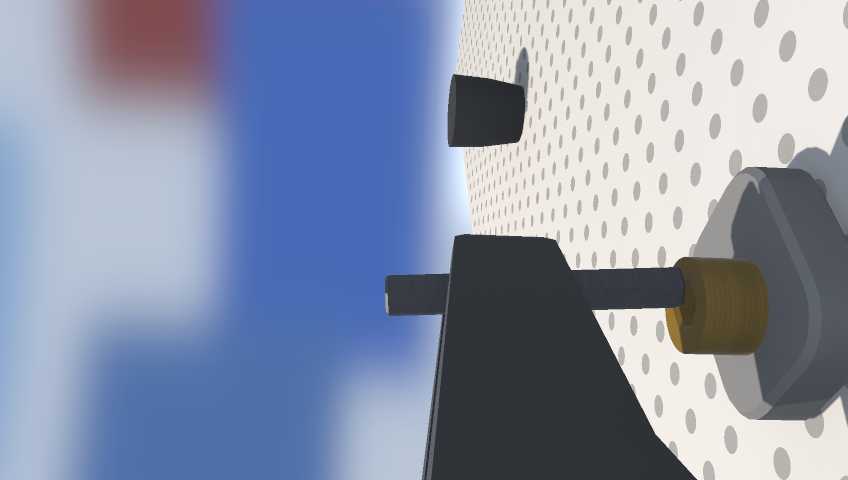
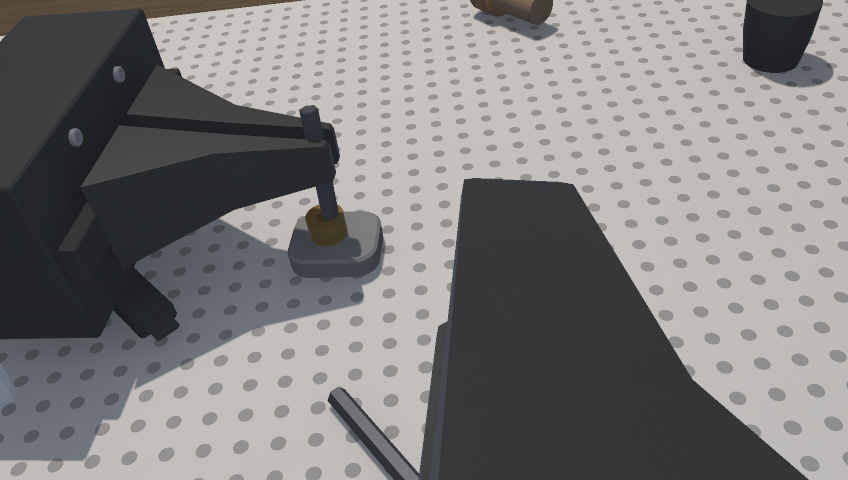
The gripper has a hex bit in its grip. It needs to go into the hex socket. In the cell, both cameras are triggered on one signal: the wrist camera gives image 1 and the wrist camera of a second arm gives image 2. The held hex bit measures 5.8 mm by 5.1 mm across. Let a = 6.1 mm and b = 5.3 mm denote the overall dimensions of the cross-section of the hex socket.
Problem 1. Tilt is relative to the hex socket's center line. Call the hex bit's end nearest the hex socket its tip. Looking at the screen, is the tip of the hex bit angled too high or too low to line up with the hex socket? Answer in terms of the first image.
Too high
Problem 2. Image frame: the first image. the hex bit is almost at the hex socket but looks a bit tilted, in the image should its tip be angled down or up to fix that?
its tip should be angled down.
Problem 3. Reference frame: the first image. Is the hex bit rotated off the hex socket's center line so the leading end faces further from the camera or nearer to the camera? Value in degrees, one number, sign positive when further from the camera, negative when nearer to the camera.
-4
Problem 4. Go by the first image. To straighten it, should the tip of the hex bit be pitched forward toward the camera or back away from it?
The tip should be pitched back away from the camera.
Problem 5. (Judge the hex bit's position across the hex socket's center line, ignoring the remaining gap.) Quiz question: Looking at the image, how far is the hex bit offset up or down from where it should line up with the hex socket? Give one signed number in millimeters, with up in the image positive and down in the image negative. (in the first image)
+2.3 mm
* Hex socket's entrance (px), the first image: (684, 305)
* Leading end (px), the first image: (679, 287)
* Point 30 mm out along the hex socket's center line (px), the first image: (456, 297)
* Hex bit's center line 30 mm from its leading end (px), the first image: (452, 294)
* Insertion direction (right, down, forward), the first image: [1.00, 0.04, 0.08]
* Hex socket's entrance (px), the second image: (324, 215)
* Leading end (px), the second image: (330, 215)
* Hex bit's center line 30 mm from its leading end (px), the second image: (313, 134)
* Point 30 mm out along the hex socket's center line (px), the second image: (305, 140)
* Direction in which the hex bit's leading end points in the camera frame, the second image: [0.10, 0.80, 0.60]
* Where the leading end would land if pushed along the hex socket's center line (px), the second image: (330, 216)
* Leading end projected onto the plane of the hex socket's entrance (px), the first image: (682, 287)
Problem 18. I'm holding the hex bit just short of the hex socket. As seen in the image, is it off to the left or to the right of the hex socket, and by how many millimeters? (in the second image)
To the right, 1.9 mm
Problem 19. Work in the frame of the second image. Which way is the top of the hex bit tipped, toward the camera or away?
away
